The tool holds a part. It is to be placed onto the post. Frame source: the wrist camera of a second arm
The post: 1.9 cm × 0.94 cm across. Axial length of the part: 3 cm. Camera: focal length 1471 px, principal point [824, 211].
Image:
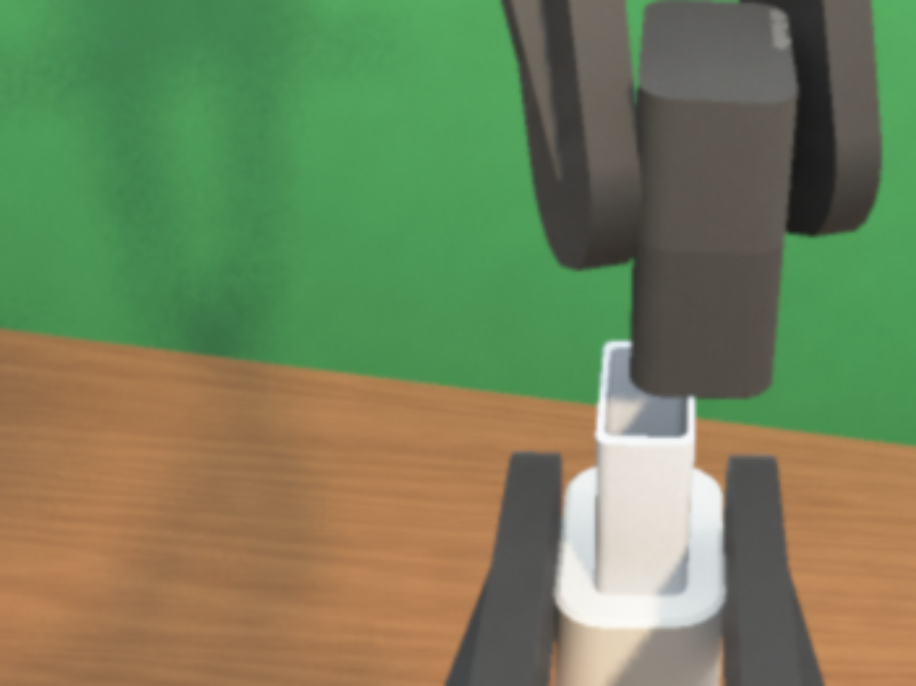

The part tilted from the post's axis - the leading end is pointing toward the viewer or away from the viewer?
Away

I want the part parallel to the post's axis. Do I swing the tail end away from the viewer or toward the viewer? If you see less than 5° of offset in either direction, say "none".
none

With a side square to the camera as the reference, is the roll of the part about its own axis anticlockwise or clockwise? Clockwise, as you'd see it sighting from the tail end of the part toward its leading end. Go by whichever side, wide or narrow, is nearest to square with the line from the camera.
Anticlockwise

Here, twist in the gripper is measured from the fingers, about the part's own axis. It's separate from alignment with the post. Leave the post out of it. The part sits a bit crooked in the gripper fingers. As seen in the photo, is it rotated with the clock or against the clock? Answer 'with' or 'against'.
with

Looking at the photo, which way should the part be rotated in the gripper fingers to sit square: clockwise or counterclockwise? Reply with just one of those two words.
counterclockwise

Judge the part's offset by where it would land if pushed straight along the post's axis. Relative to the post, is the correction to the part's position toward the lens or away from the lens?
Away from the lens
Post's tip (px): [647, 390]
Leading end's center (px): [700, 330]
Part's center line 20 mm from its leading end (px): [711, 148]
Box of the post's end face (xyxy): [595, 340, 694, 445]
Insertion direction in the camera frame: [-0.08, 0.90, 0.43]

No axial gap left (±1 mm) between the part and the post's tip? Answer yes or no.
No
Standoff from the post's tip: 8.0 mm
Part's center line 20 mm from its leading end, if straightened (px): [710, 143]
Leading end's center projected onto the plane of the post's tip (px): [697, 399]
